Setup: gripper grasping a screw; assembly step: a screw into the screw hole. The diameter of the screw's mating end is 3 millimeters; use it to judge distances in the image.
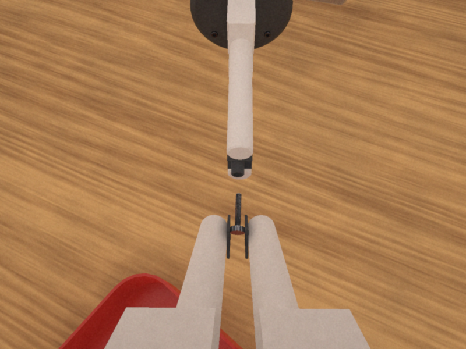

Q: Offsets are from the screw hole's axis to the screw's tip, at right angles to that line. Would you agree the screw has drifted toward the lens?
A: Yes
